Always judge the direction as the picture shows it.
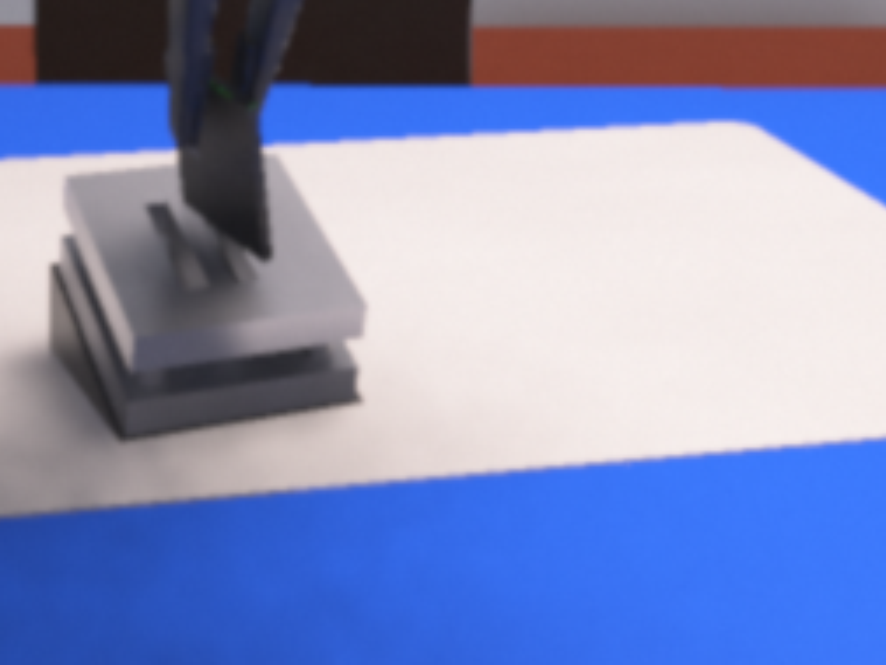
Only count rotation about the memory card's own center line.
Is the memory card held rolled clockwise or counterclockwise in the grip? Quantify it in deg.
19 deg counterclockwise
